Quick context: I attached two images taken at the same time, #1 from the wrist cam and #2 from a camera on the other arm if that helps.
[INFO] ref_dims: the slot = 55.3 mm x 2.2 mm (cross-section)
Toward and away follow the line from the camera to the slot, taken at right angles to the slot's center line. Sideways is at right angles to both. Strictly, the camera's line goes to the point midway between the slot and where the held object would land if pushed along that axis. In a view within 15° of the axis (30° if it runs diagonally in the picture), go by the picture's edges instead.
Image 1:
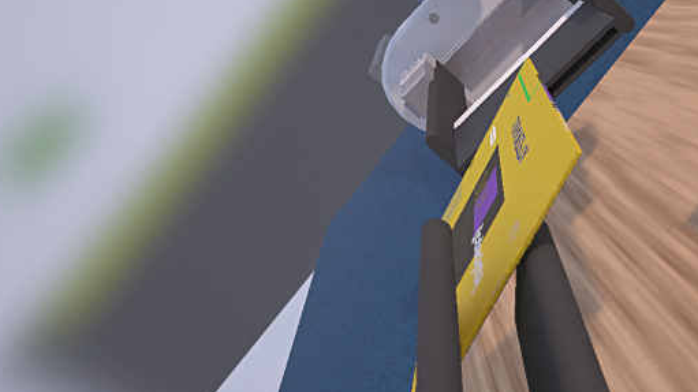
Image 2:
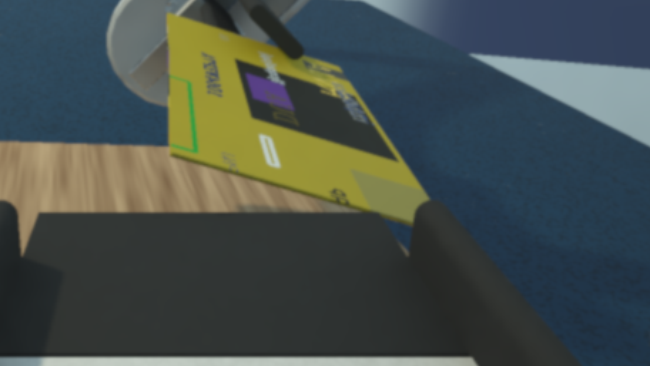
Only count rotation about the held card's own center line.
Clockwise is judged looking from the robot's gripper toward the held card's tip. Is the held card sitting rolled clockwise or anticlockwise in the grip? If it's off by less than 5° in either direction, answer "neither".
clockwise
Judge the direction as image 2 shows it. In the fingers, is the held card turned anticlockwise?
yes
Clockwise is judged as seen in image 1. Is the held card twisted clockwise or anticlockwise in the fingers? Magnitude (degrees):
clockwise, 26°
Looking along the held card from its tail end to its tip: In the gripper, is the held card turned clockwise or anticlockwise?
clockwise
